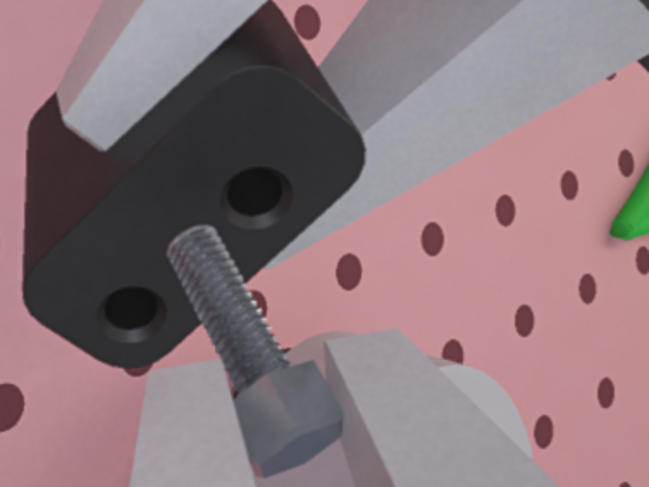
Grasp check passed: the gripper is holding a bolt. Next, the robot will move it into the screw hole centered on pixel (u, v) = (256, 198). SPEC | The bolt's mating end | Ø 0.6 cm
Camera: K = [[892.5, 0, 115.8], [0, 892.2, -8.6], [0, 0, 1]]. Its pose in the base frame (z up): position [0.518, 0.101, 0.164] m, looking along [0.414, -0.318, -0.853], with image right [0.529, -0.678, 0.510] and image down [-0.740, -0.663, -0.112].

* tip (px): [190, 241]
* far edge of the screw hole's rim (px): [263, 220]
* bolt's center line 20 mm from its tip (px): [285, 420]
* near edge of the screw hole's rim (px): [250, 175]
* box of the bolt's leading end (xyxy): [166, 224, 214, 258]
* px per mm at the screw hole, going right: 8.8
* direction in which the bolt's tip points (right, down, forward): [-0.38, -0.64, 0.67]
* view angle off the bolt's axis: 64 degrees
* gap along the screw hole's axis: 6.1 mm
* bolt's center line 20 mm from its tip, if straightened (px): [226, 386]
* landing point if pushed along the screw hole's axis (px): [182, 207]
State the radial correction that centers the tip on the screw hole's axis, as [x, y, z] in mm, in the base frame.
[5.4, -5.2, 4.2]
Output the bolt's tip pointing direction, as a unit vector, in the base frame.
[0.55, 0.47, -0.70]
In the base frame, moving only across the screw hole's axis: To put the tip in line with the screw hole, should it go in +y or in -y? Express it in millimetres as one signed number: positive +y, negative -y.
-5.2
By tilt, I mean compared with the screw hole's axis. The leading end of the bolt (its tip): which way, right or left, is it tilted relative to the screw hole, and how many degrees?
Left, 12°
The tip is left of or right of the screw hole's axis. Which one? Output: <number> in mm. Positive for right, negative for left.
-8.4
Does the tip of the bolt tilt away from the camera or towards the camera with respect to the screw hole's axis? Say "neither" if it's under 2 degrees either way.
towards
